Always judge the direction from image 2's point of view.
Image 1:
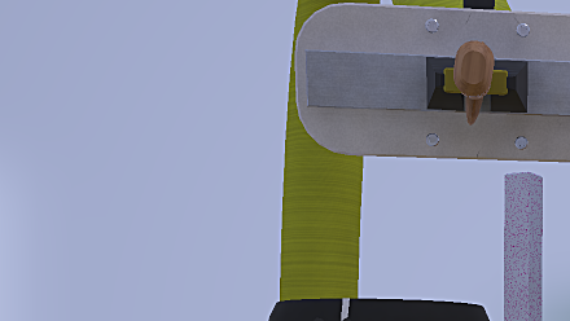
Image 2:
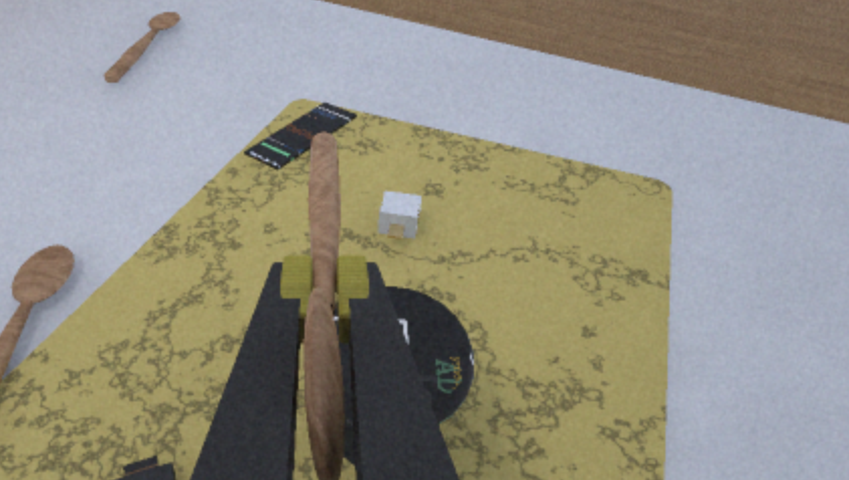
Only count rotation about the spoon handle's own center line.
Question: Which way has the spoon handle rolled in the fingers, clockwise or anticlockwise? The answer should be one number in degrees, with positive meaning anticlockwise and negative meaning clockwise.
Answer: 8
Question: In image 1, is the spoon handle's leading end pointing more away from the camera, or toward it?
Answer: Toward
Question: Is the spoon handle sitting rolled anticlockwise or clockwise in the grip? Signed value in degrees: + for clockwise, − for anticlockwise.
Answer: -8
